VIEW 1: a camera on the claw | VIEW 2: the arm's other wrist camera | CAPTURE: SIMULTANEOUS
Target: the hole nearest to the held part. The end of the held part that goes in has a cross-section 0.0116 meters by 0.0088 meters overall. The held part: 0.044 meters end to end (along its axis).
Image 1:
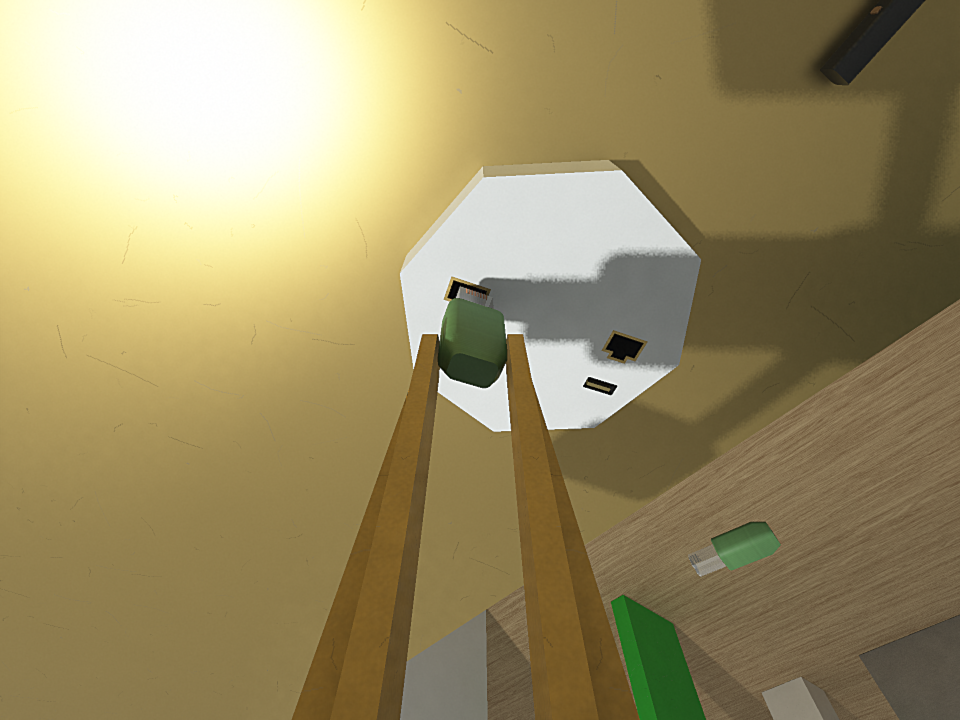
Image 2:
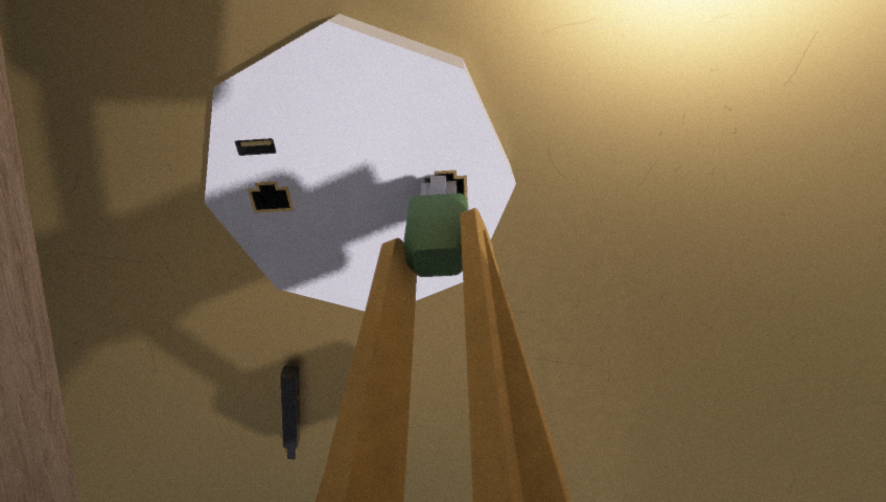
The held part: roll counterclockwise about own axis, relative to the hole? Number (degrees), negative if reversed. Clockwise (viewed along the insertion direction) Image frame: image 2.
0
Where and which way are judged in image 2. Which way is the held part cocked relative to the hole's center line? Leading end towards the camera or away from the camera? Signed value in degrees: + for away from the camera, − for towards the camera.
0
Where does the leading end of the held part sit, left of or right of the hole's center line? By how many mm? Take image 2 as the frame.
2.4 mm left
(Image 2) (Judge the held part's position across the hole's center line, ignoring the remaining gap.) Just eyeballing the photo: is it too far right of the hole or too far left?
It's too far left.
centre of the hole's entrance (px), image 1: (467, 294)
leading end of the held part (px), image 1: (473, 299)
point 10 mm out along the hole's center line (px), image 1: (466, 307)
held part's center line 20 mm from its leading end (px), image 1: (472, 328)
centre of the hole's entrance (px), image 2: (446, 189)
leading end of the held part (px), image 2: (439, 190)
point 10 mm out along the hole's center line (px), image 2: (446, 202)
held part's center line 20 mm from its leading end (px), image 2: (438, 219)
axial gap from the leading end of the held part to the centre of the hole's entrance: 1.8 mm
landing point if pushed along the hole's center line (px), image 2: (439, 188)
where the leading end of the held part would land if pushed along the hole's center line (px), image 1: (473, 297)
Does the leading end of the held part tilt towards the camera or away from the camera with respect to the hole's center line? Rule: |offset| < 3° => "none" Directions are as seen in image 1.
none
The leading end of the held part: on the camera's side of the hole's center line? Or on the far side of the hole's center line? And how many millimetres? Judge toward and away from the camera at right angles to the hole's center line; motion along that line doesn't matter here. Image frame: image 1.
1.1 mm to the far side
